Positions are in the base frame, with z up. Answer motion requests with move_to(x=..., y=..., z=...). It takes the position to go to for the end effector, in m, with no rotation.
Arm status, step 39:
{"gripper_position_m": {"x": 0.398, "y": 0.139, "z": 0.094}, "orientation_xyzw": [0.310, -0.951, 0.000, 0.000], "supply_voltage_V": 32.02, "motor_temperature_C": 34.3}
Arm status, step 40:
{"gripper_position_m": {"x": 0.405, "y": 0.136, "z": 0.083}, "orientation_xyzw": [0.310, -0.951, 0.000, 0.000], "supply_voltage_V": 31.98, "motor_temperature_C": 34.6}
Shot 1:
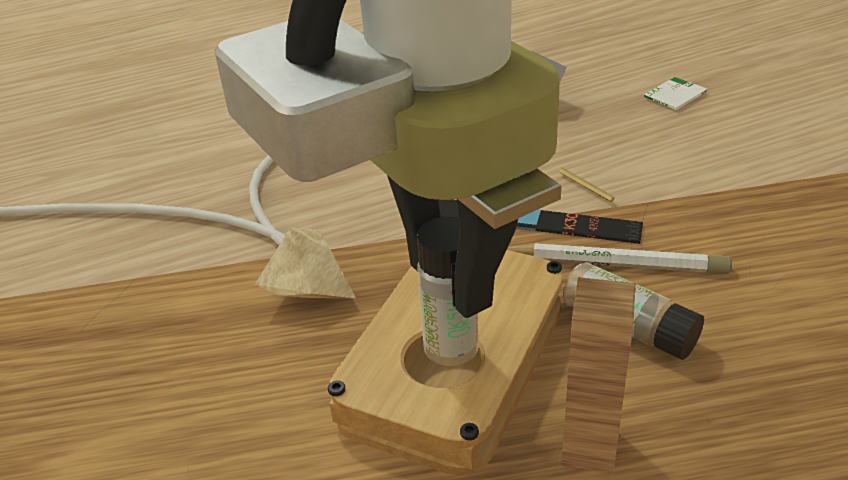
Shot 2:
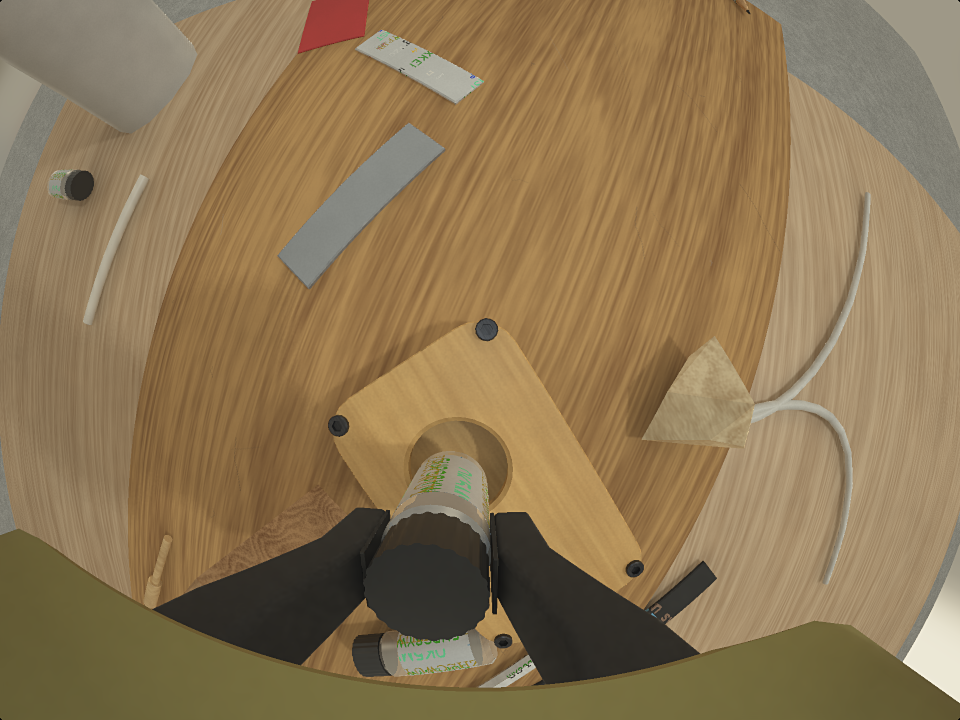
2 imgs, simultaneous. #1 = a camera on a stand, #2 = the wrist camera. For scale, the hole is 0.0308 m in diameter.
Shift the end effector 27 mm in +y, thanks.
move_to(x=0.405, y=0.163, z=0.083)

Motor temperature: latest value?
34.6 C
